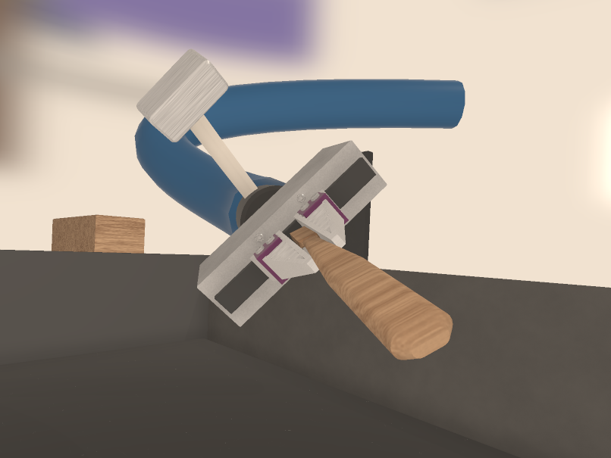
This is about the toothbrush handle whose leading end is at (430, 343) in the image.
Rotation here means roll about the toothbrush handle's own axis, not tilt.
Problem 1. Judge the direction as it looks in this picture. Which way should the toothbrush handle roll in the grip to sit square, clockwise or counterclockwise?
Counterclockwise
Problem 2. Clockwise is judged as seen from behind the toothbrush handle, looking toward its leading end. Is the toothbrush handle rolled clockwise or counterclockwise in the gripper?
Counterclockwise
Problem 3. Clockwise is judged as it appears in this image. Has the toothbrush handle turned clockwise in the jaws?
Yes
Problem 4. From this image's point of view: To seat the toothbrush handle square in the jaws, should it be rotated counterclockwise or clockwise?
Counterclockwise
